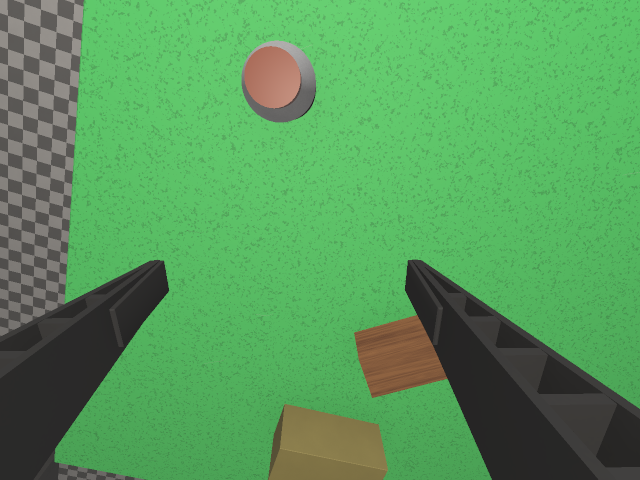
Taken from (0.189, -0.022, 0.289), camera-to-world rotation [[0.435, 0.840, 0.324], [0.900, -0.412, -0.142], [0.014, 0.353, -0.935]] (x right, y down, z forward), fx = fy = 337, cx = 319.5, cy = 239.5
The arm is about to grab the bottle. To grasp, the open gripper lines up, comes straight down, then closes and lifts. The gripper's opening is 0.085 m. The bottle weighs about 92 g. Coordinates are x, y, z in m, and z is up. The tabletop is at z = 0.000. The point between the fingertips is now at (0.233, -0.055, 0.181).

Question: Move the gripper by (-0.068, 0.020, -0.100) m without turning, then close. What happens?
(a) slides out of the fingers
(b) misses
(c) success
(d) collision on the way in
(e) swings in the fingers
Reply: c
